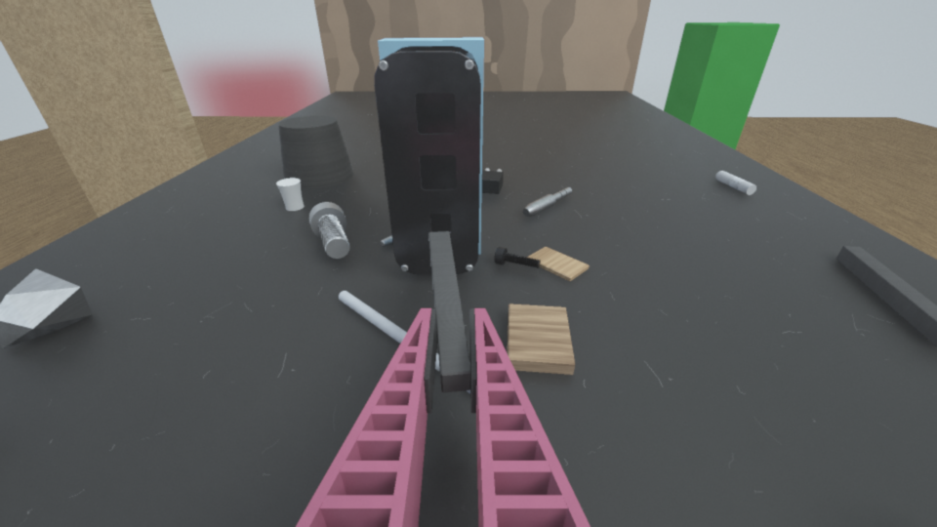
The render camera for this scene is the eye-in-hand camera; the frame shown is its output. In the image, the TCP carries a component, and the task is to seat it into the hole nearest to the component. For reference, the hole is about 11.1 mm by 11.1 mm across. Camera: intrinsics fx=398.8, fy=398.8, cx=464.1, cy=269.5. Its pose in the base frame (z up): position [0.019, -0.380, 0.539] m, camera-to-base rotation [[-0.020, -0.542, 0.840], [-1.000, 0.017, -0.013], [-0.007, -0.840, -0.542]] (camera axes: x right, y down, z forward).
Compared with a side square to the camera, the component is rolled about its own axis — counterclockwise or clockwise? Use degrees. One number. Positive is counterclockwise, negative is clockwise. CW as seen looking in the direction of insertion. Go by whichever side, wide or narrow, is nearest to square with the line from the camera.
-4
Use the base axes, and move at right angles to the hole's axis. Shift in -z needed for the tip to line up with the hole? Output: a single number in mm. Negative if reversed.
3.3
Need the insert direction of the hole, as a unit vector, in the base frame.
[1.00, -0.02, 0.00]
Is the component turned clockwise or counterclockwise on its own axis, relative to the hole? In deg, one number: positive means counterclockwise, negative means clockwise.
0
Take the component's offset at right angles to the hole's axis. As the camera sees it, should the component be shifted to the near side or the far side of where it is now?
the far side
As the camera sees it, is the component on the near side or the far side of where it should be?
the near side
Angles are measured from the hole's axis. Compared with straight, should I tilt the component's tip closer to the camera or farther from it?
Farther from the camera.
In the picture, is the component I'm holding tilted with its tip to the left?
Yes
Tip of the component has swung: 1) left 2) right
1
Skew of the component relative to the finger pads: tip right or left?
Left
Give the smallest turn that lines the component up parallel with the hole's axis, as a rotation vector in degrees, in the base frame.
[0, 5, -7]
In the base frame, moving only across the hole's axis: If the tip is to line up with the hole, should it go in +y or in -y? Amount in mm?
+y, 0.8 mm
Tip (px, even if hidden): (439, 239)
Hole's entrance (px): (440, 223)
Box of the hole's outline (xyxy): [430, 214, 450, 232]
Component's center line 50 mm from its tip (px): (447, 307)
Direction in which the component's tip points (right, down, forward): [-0.12, -0.61, 0.79]
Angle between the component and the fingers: 8 degrees
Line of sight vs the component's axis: 33 degrees
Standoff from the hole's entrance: 24.7 mm
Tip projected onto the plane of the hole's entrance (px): (441, 218)
